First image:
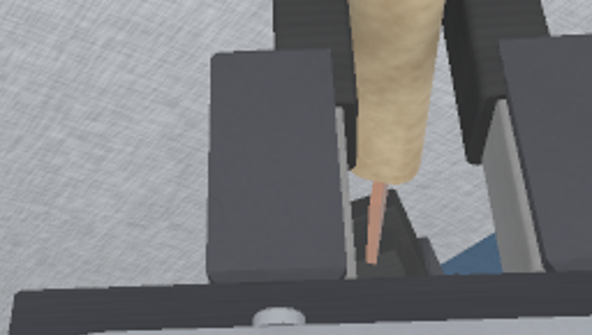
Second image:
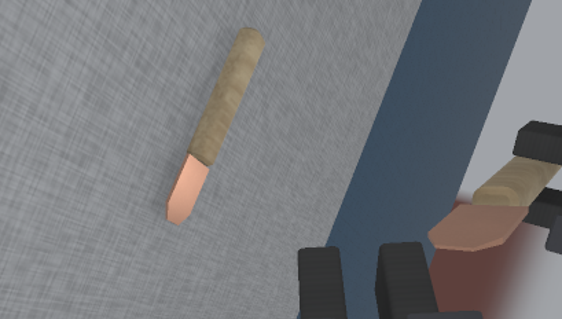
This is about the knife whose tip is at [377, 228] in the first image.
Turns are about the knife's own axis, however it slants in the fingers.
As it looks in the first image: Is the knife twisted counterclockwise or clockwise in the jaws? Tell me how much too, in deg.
clockwise, 14°
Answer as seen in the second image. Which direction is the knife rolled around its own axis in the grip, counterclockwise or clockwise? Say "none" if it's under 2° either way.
counterclockwise
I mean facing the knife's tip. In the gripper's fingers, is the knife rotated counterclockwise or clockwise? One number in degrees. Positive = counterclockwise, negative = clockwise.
14
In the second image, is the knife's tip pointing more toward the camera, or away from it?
toward
